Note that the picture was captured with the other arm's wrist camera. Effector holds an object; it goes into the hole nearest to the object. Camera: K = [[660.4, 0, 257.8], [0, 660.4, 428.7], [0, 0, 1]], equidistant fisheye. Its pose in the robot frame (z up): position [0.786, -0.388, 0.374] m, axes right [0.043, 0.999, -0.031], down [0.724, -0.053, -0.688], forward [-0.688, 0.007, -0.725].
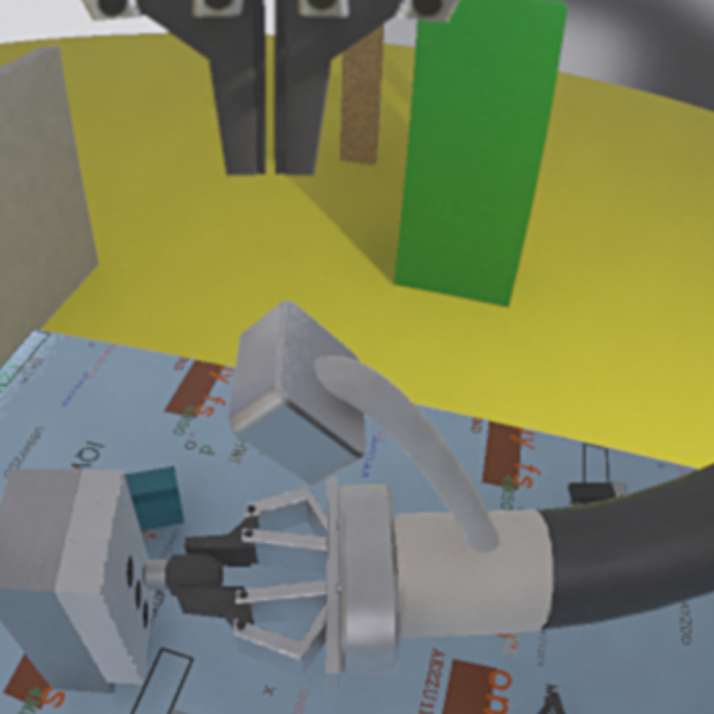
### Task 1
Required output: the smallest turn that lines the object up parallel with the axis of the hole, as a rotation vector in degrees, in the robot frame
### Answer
[-3, 0, 3]
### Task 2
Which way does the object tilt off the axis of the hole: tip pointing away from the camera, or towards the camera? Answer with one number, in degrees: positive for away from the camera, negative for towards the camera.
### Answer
+4.2
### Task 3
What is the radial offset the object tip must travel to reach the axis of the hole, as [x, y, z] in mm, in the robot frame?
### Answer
[0.2, 0.0, 1.7]
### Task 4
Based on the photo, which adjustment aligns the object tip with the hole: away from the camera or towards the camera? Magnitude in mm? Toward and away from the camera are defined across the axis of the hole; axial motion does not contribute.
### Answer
Hard to tell from this view: probably between 11.0 mm towards and 7.0 mm away. A closer look or another angle would help.
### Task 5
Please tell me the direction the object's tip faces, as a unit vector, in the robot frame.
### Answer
[-0.11, -0.99, -0.06]
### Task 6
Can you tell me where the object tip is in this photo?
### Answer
(145, 574)
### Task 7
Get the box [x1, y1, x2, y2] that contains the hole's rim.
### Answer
[126, 556, 133, 587]
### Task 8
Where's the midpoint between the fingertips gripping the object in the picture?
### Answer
(184, 575)
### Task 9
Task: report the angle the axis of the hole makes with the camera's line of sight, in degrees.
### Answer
76.9
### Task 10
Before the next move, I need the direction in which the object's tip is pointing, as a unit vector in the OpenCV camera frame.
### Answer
[-0.99, 0.01, 0.11]
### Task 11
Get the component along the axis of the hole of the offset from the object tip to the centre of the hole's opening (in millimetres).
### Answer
7.1
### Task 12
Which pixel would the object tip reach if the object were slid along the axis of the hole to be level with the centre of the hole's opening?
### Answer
(130, 573)
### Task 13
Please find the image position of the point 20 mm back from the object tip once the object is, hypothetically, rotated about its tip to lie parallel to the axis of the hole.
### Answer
(185, 575)
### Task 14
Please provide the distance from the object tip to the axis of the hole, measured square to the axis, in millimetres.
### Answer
1.7
